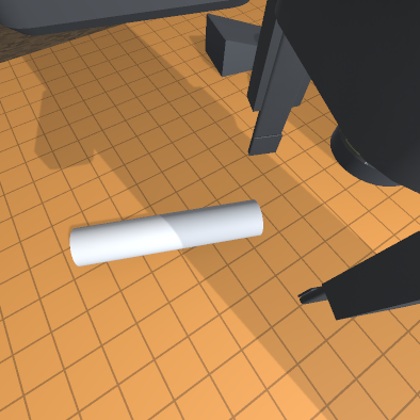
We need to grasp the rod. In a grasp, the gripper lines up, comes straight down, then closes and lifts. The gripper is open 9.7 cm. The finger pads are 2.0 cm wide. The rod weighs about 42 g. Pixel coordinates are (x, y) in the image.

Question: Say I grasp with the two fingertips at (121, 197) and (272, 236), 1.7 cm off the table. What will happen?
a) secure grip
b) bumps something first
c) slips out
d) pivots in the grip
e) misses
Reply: c
